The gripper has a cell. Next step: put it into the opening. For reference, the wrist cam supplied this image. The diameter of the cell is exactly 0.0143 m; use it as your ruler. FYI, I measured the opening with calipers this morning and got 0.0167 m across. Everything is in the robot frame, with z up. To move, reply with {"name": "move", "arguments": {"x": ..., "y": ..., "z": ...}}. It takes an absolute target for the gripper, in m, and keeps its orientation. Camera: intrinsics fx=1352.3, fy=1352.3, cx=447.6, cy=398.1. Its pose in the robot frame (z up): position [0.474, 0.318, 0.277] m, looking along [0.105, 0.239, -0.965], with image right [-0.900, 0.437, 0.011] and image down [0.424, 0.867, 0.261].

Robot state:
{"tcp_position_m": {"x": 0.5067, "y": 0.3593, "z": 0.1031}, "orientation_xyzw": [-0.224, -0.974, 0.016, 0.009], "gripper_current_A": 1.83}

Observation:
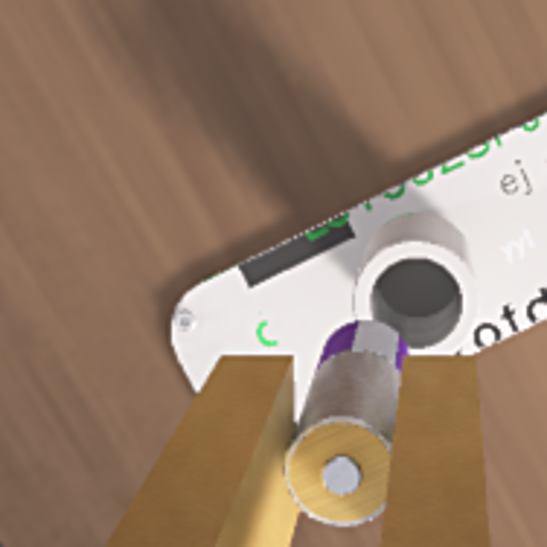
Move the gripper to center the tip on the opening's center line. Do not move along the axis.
{"name": "move", "arguments": {"x": 0.4981, "y": 0.3591, "z": 0.1031}}
